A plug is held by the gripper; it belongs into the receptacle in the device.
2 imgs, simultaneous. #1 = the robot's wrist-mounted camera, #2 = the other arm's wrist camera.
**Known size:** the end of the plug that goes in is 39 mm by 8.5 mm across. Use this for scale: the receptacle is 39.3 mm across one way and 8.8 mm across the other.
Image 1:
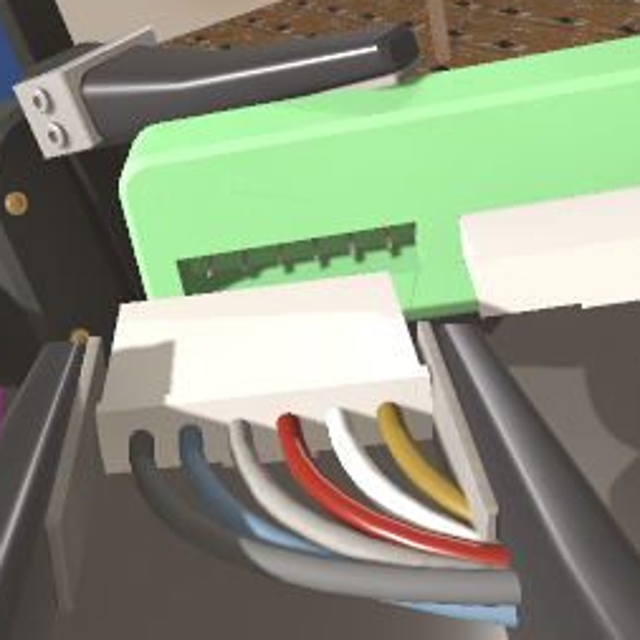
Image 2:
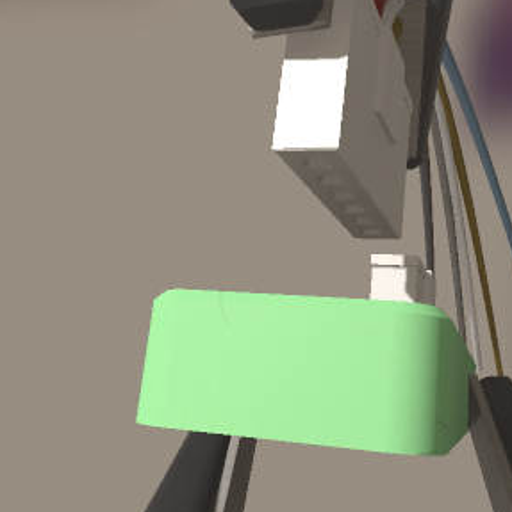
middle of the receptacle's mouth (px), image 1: (298, 265)
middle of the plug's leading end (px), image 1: (257, 312)
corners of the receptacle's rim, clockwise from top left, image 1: (175, 260), (415, 221), (423, 269), (187, 306)
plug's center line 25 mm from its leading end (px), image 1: (263, 421)
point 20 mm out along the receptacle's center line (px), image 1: (301, 333)
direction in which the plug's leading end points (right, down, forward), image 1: [0.03, -0.32, 0.95]
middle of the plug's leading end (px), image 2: (347, 202)
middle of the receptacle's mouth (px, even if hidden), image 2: (363, 321)
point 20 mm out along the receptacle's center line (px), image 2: (373, 193)
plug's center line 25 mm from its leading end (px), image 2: (362, 52)
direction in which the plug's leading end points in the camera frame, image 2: [-0.10, 0.96, -0.27]
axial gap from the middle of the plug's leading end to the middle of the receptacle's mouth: 16.7 mm
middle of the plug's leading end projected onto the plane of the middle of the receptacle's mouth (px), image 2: (338, 315)
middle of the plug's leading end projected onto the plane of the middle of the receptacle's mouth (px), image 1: (258, 257)

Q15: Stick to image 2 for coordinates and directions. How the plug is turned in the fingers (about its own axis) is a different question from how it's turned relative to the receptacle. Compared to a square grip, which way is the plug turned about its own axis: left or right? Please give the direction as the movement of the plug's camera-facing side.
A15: right

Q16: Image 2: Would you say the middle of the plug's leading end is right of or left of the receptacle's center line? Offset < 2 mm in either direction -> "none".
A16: left

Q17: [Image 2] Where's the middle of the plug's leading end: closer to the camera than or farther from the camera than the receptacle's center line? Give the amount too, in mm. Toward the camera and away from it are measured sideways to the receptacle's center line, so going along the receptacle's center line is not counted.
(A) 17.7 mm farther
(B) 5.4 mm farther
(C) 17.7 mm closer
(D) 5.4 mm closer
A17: D

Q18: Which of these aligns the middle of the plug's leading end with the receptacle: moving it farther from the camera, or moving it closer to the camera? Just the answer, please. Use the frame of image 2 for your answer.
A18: farther

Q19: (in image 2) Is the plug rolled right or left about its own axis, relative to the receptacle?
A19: left

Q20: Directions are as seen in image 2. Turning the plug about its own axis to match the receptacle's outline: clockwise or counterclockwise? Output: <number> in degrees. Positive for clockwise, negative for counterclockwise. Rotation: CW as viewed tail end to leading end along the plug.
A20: -4

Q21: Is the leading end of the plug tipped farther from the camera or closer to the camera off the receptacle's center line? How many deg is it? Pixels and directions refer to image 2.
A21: closer, 3°

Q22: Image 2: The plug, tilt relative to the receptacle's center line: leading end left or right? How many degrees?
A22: left, 1°
